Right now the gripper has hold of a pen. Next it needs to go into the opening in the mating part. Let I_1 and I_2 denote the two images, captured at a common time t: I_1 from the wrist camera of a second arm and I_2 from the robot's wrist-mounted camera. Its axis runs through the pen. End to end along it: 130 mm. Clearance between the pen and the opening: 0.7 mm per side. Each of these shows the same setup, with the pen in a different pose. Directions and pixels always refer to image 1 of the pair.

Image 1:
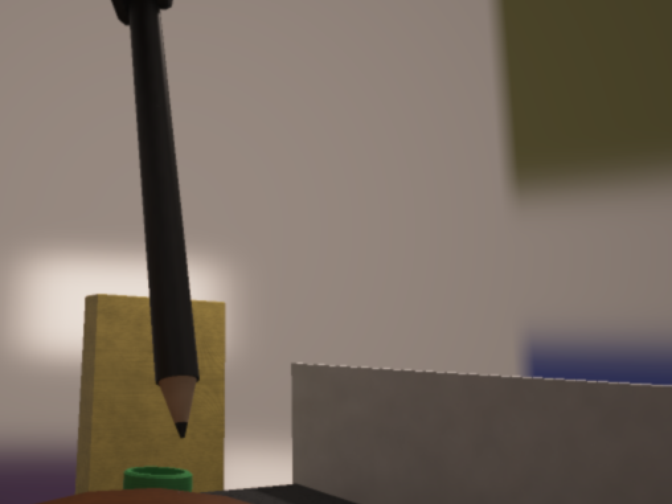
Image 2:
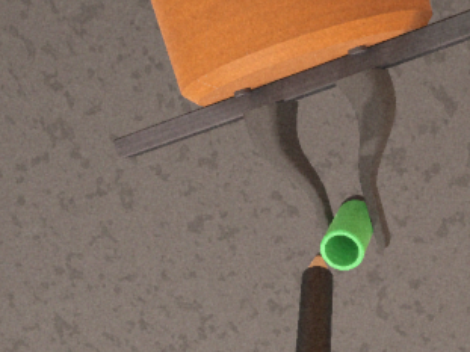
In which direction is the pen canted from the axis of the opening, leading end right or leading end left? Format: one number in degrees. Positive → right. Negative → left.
6.4
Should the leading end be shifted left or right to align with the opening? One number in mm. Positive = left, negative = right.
4.1
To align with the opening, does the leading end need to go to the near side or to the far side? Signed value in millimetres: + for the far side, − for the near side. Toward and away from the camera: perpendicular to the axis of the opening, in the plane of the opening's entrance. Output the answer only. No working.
3.1
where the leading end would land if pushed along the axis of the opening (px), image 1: [181, 474]

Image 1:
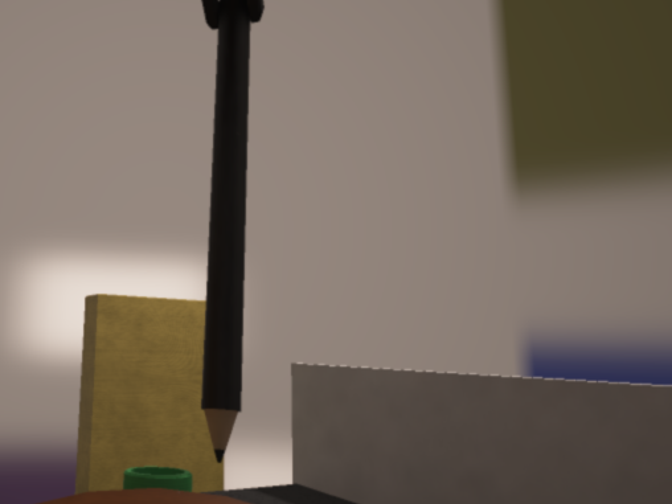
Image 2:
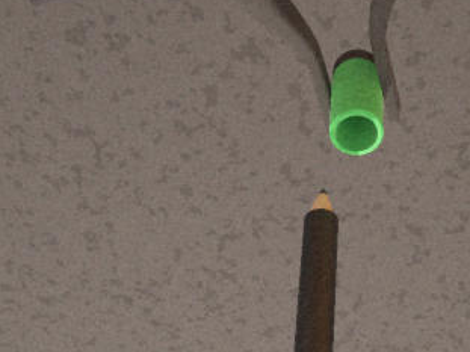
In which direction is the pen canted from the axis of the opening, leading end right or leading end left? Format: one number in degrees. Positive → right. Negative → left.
-1.8
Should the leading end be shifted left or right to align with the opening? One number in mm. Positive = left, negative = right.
11.2
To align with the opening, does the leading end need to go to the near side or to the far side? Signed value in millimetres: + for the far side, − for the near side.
-13.5
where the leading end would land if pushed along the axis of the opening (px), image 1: [219, 463]

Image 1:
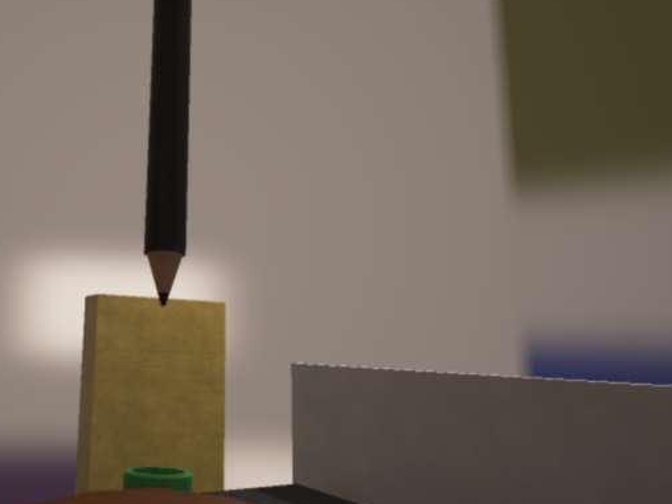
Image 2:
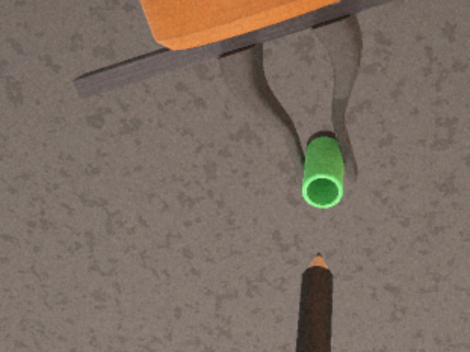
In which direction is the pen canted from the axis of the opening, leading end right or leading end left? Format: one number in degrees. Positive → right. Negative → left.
0.0
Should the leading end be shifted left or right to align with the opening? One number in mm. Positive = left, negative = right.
0.0
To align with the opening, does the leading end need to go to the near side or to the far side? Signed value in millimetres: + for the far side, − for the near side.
0.0
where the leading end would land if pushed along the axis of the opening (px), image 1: [158, 470]

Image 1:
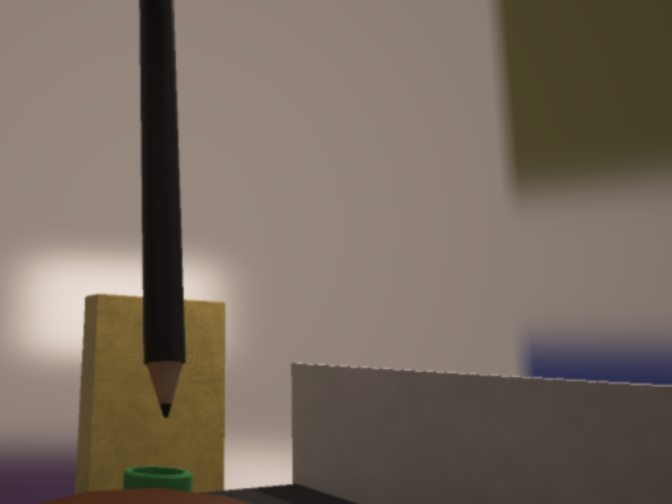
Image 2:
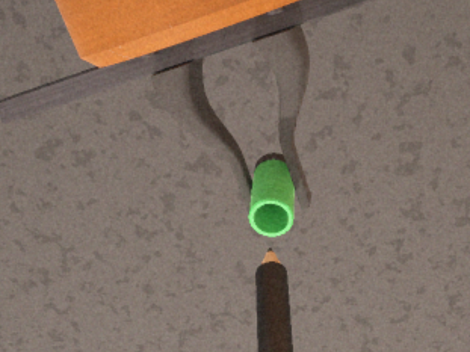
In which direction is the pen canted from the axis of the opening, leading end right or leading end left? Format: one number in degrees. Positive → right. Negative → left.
3.1
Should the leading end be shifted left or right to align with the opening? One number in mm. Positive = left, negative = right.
1.1
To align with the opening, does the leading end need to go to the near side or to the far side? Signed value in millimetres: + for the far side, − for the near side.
-3.4
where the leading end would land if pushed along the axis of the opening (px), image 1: [164, 468]
